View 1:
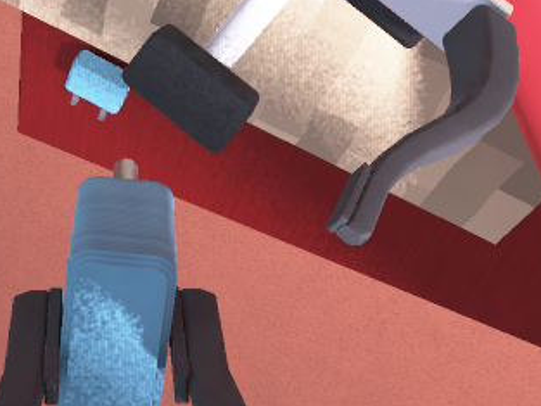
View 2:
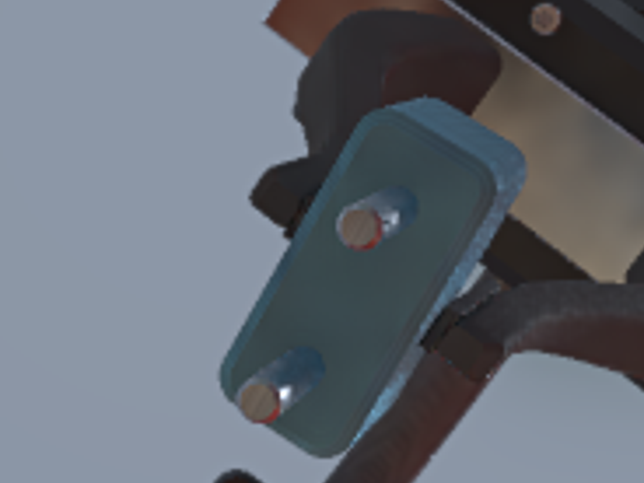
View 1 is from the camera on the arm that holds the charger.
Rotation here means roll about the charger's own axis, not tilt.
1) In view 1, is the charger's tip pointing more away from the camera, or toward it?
Away
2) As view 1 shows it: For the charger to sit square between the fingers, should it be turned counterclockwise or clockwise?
Counterclockwise
